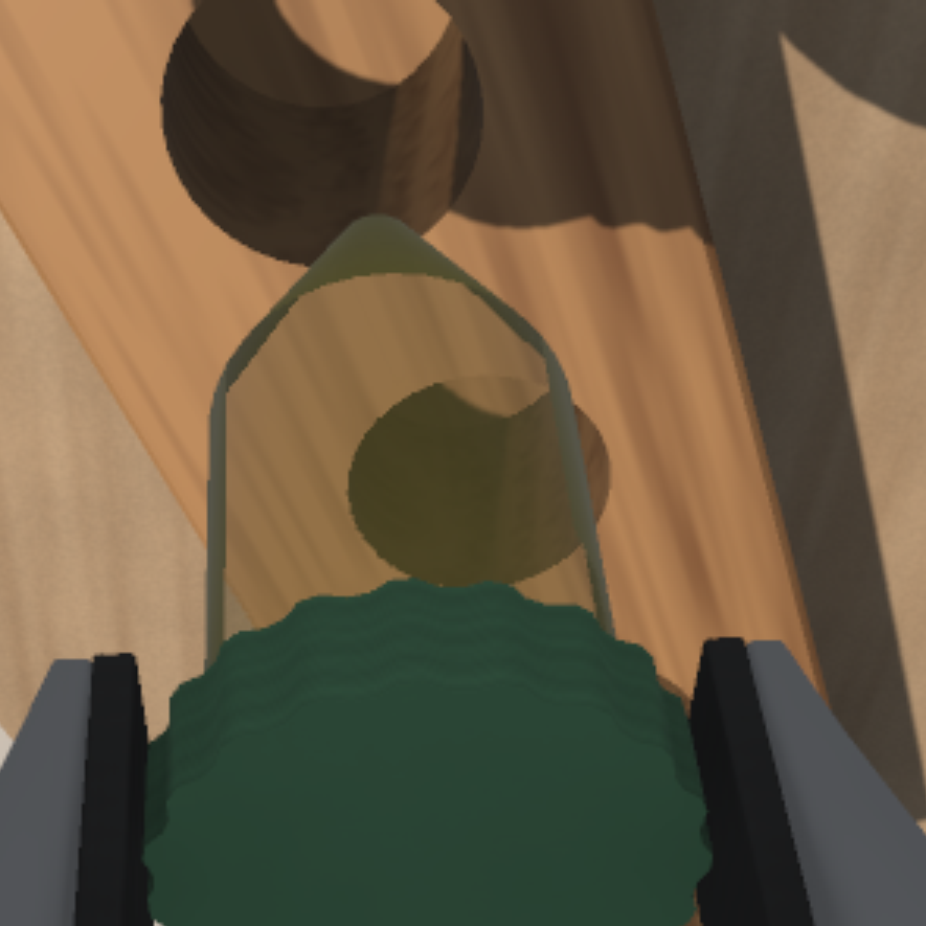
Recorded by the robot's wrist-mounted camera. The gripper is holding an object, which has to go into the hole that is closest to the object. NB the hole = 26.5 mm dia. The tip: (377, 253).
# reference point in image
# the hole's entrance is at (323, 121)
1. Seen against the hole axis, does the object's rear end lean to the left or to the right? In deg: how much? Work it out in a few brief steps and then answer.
Tip at (377, 253)
50 mm back along its center line: (416, 727)
If it were straight, that would be at (409, 727)
The difference has a component of 7.3 px to the right
At about 16.79 px/mm, that's 7.3 / 16.79 = 0.4 mm
Its rear end leans asin(0.4 / 50) = 0° that way
=> 0°
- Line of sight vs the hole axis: 28°
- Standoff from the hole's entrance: 18.2 mm
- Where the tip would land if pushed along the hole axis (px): (369, 129)
